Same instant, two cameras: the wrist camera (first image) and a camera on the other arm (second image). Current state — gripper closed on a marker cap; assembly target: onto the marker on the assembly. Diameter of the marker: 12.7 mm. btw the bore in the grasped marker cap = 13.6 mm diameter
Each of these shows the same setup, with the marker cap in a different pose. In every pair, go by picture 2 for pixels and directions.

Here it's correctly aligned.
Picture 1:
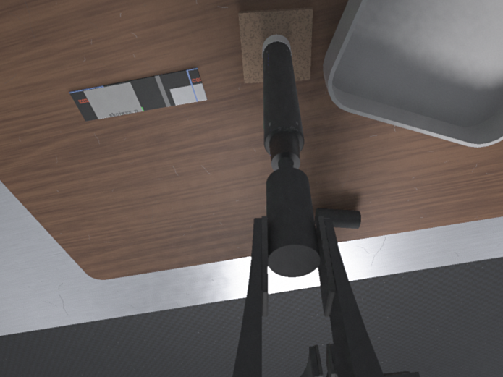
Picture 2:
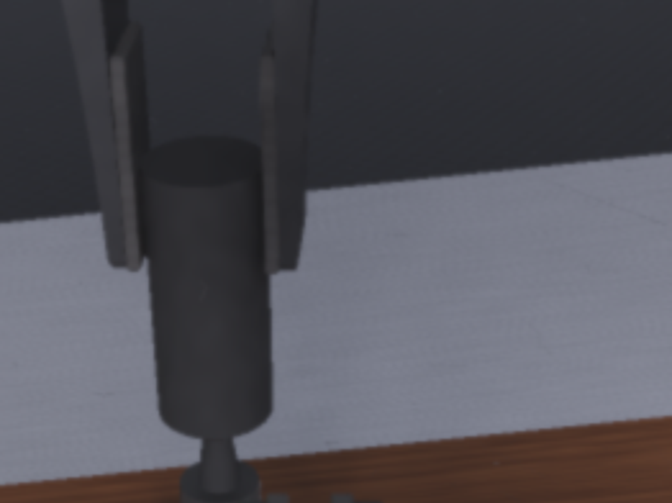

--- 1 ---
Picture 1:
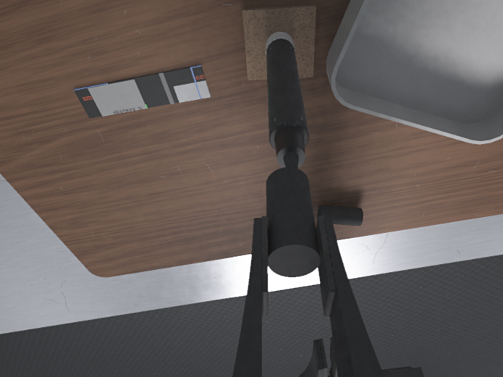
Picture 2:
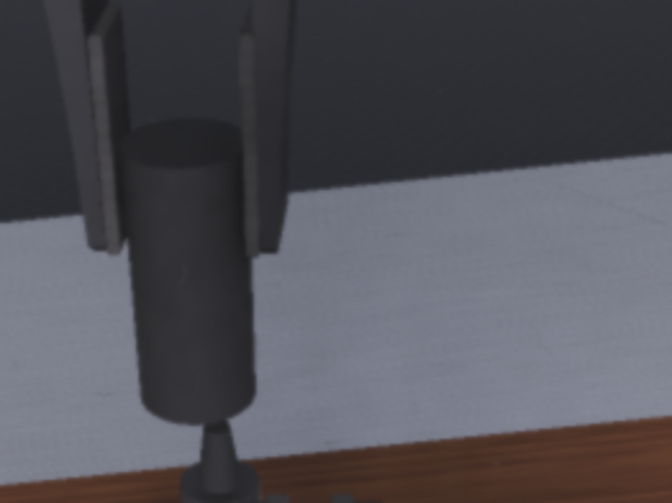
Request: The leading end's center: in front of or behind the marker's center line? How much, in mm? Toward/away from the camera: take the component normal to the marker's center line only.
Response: 0 mm
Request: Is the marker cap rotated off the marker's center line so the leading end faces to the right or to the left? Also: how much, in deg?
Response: 0°
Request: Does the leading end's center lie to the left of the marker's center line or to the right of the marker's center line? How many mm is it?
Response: left, 2 mm
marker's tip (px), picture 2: (216, 426)
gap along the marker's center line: 6 mm

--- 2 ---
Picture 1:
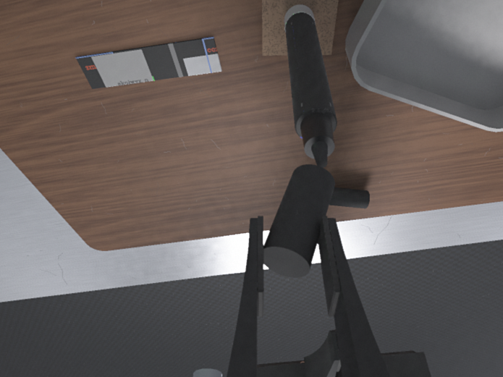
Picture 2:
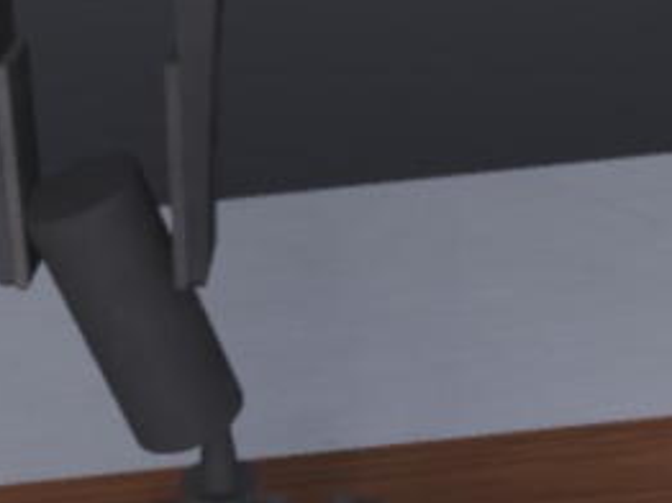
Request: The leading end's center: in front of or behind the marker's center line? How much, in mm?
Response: in front, 4 mm
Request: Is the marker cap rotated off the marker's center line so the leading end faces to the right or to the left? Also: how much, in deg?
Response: right, 19°
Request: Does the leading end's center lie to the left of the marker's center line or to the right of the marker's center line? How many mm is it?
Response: left, 4 mm
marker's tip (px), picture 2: (216, 426)
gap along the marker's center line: 4 mm

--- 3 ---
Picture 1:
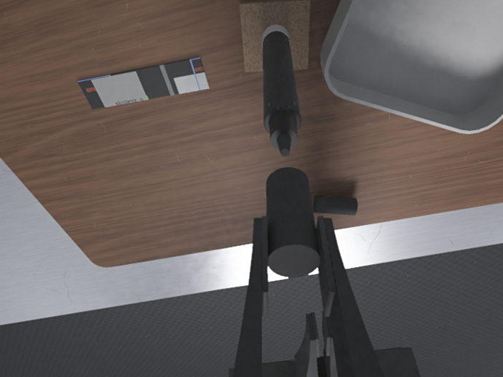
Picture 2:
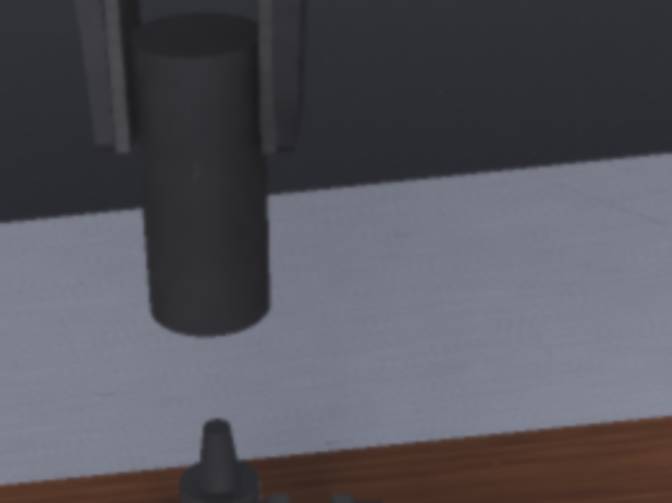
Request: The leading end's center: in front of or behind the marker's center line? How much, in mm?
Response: 0 mm
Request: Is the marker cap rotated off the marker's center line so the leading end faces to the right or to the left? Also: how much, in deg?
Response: 0°
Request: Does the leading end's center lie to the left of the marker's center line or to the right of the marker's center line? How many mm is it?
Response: 0 mm
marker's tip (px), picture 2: (216, 426)
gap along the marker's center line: 19 mm

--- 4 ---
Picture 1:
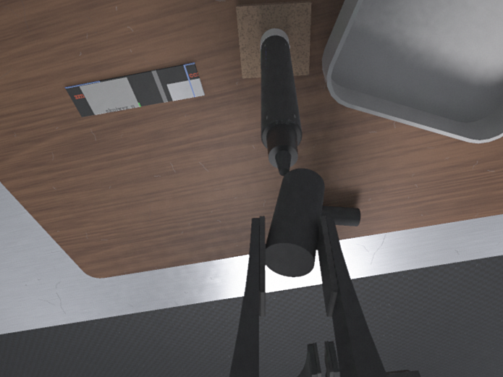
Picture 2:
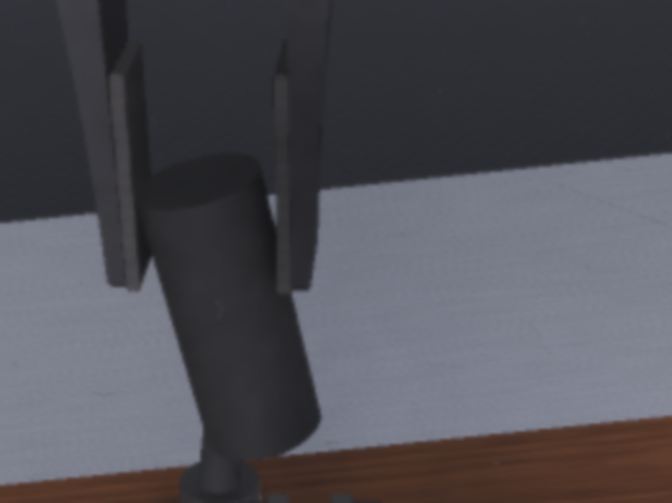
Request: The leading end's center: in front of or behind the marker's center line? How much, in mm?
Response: in front, 5 mm
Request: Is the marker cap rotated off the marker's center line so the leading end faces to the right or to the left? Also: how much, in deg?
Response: right, 12°
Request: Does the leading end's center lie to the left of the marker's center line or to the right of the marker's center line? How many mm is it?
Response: right, 6 mm
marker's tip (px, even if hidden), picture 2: (216, 426)
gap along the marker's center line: 3 mm

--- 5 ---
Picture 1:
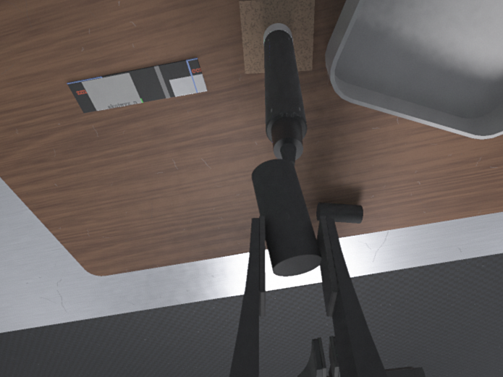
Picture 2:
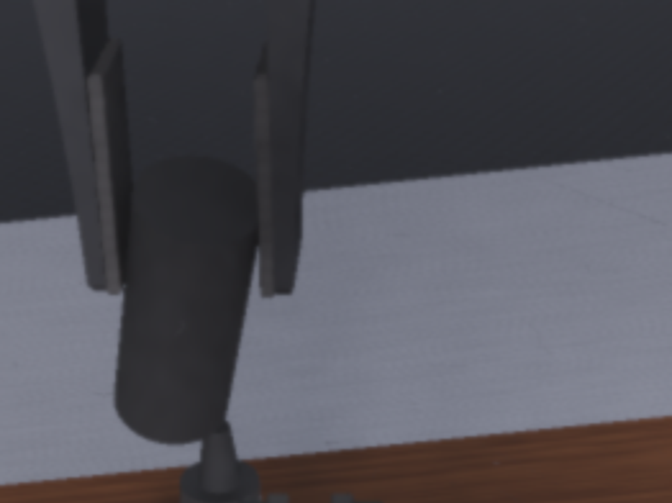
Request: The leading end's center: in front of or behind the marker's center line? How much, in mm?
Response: behind, 1 mm
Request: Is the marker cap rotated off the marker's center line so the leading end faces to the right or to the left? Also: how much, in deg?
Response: left, 8°
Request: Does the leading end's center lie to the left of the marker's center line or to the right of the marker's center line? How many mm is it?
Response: left, 6 mm
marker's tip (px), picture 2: (216, 426)
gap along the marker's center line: 4 mm
